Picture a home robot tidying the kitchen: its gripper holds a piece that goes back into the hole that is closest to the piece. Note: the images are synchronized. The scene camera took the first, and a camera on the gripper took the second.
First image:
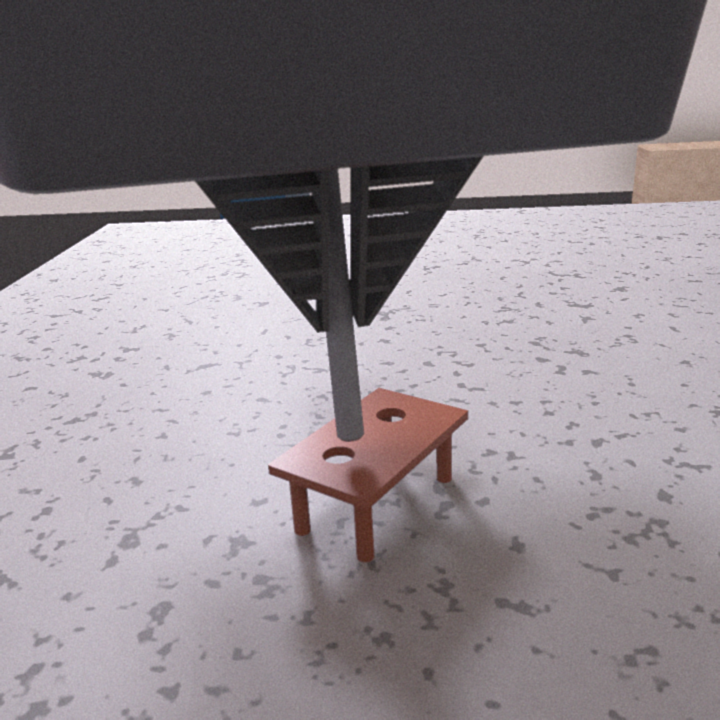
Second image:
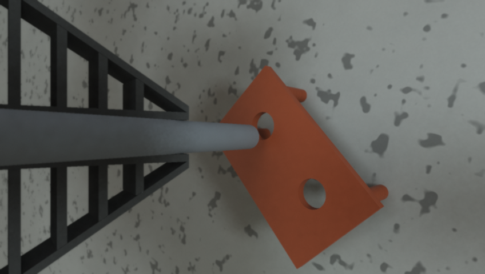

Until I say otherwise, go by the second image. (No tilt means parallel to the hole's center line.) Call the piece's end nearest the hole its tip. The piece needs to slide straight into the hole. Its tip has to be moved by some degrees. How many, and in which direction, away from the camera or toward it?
11.8 degrees, toward the camera.

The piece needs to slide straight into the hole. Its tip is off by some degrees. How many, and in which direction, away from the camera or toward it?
11.8 degrees, away from the camera.

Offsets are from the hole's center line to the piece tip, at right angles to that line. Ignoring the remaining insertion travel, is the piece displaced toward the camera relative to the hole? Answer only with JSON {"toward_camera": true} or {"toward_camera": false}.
{"toward_camera": false}

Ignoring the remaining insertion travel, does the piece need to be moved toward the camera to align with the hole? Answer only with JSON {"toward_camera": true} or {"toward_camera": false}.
{"toward_camera": true}

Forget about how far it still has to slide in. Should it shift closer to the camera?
Yes

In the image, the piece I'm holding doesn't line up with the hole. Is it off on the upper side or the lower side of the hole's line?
lower
